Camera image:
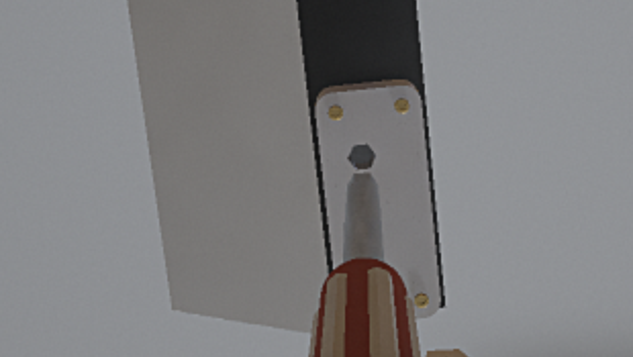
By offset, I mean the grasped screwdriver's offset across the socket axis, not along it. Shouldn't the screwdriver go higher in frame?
No

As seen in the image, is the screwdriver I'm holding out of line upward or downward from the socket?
upward

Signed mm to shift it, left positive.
-1 mm

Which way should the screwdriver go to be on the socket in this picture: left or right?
right

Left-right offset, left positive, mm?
1 mm
